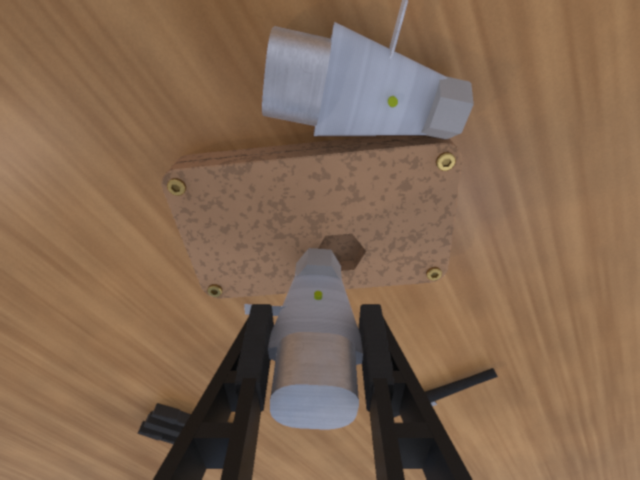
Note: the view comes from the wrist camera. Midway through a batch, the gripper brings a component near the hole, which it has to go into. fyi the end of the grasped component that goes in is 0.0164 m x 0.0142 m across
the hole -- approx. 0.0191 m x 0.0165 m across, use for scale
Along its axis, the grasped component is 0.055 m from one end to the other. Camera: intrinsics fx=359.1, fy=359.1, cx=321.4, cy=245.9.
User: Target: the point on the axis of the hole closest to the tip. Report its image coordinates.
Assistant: [340, 255]
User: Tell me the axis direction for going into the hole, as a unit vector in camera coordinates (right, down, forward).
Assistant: [0.00, -0.58, 0.81]
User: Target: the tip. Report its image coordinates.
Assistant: [318, 263]
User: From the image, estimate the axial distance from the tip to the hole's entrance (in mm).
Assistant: 1.2
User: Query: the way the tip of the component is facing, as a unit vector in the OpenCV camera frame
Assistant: [0.01, -0.60, 0.80]
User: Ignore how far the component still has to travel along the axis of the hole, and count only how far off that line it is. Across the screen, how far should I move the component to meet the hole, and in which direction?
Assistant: 8.0 mm to the right
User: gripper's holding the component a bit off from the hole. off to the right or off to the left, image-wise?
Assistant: to the left
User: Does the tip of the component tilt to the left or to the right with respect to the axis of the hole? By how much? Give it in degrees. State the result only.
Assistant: 1° right
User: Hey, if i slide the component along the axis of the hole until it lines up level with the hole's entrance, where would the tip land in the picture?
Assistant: [318, 261]
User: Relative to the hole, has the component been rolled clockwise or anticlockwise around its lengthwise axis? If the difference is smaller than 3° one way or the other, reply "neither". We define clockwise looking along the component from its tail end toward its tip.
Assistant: Clockwise
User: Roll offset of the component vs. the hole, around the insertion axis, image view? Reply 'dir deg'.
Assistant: cw 10
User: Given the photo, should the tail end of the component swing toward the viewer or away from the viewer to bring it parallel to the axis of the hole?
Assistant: Toward
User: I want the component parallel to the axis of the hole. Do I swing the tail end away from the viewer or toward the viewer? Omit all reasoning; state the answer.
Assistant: Toward
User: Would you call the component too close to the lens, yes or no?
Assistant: No
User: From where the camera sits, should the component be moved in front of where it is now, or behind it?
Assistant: in front
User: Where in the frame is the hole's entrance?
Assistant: [340, 253]
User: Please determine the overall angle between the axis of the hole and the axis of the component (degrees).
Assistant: 2
